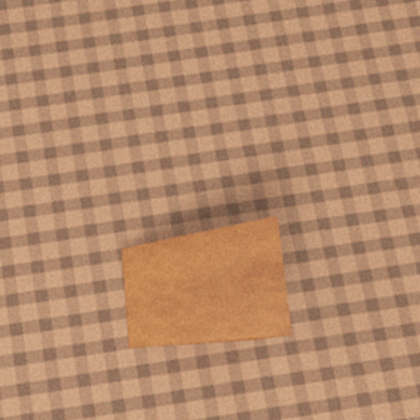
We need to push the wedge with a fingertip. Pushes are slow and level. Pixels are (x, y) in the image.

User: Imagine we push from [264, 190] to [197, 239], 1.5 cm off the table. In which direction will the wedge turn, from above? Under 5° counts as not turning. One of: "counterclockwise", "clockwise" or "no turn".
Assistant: counterclockwise
